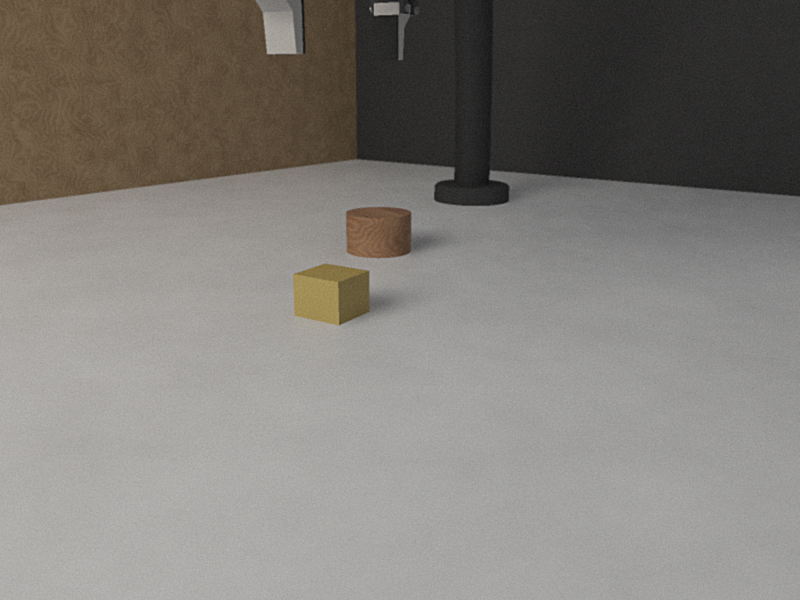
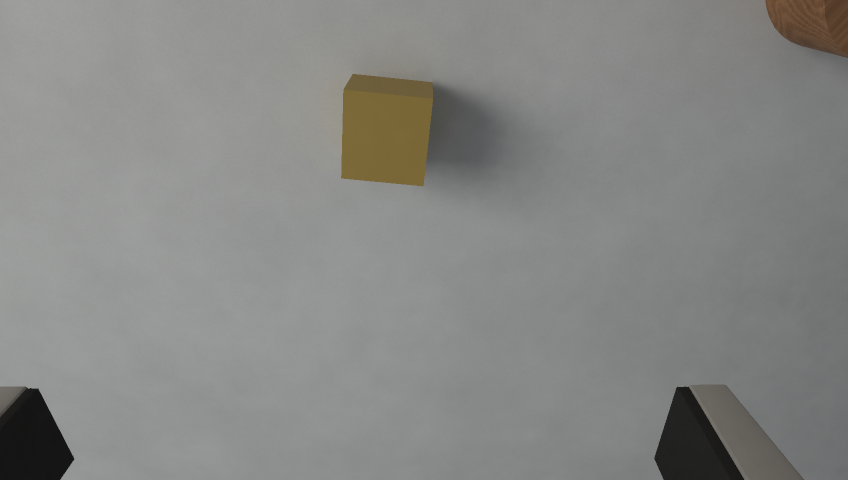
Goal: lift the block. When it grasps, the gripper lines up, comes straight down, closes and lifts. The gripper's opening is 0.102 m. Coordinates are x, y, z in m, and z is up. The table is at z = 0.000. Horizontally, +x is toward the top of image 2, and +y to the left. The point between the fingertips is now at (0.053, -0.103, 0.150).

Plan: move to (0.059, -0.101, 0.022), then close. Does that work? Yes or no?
Yes

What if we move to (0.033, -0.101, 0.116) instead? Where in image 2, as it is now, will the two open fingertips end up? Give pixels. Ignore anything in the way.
(165, 368) and (581, 367)
